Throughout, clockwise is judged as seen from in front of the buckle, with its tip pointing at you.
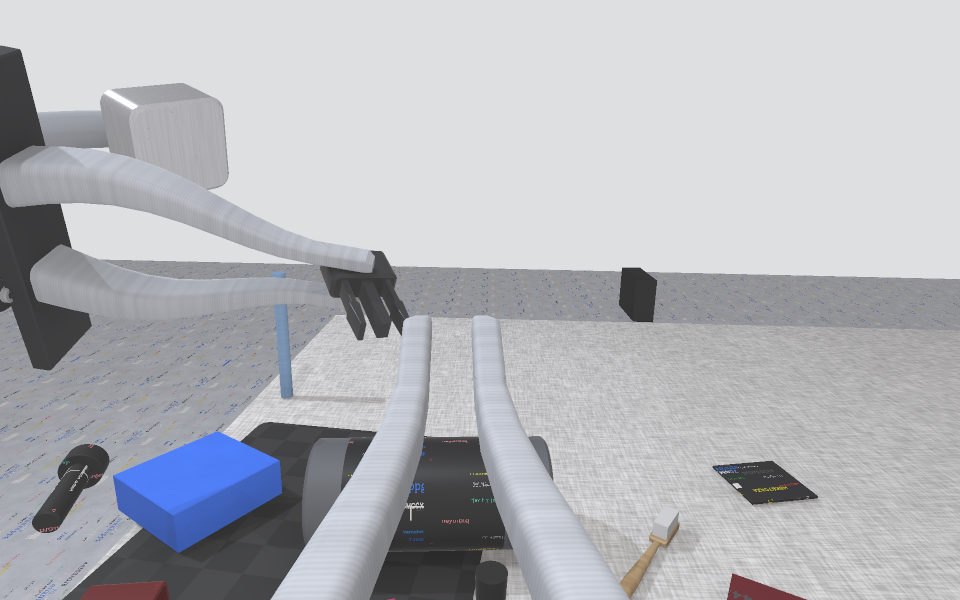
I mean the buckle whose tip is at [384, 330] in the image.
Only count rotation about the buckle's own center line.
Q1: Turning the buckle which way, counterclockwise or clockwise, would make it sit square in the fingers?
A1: Counterclockwise
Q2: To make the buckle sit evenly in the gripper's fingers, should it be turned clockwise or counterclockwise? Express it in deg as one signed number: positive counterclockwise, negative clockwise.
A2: +5
